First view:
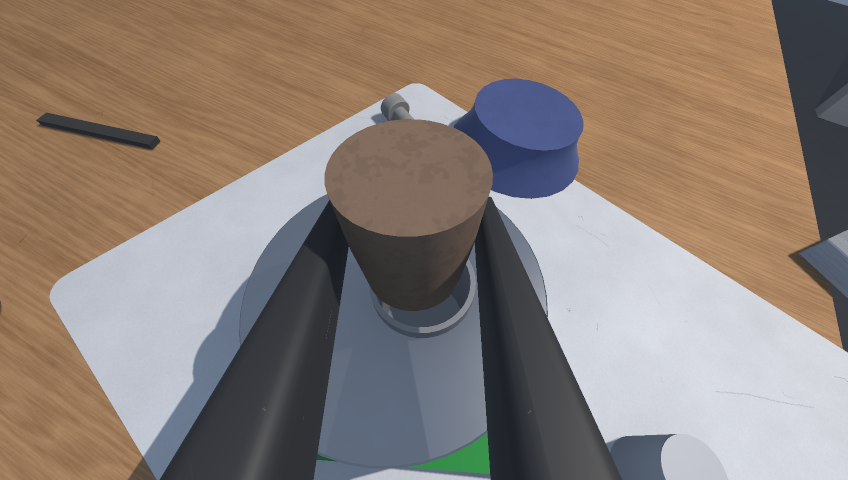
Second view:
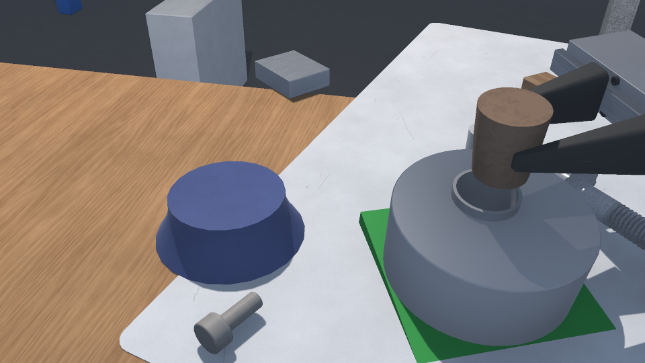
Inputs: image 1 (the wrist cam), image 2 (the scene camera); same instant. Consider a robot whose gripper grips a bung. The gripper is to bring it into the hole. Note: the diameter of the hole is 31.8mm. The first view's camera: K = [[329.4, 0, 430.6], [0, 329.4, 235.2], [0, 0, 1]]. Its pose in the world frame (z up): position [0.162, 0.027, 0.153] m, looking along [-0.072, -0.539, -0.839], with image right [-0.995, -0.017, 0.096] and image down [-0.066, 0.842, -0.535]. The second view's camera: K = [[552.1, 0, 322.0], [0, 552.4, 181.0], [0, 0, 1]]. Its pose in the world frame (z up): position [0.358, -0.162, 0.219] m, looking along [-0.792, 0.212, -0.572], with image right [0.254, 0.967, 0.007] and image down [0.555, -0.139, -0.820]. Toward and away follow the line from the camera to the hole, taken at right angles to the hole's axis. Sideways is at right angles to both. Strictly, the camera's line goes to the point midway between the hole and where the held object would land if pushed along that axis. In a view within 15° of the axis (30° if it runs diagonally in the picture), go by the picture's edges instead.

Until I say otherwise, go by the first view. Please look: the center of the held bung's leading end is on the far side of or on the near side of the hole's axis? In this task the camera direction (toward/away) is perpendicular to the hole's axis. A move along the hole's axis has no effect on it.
Near side
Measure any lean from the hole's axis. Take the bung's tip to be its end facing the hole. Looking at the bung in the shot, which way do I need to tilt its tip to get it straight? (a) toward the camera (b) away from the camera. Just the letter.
b
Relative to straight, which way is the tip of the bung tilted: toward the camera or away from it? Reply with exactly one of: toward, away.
toward
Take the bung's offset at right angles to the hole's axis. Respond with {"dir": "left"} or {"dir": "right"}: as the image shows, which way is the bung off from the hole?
{"dir": "left"}
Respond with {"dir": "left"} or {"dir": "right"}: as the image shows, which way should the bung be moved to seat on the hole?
{"dir": "right"}
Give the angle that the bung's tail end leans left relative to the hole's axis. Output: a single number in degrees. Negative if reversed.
-1
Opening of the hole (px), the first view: [422, 279]
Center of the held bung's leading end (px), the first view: [413, 266]
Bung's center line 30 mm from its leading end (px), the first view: [410, 196]
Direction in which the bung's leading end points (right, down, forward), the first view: [-0.02, 0.59, 0.81]
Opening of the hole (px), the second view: [487, 190]
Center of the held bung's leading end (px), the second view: [499, 171]
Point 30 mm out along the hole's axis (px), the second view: [501, 143]
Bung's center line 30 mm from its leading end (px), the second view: [511, 120]
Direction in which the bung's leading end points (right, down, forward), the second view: [0.03, 0.76, 0.64]
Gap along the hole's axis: 13.7 mm
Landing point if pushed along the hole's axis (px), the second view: [493, 192]
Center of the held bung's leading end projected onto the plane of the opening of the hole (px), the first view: [415, 286]
